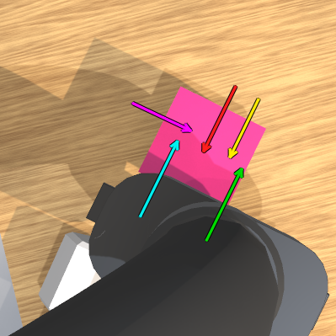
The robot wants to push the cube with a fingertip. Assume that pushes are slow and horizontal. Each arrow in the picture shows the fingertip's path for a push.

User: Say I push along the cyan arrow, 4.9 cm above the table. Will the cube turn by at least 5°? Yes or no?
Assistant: Yes
